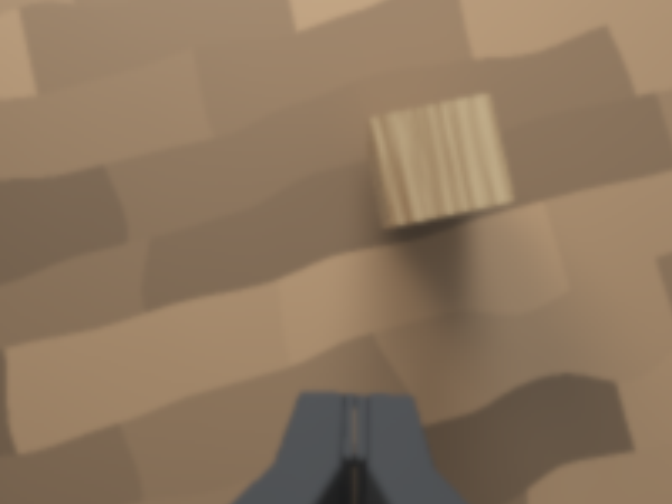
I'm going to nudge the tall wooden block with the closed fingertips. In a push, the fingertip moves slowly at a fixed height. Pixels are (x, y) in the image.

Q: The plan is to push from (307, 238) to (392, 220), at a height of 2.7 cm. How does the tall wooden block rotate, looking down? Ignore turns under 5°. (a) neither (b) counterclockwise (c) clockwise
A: b
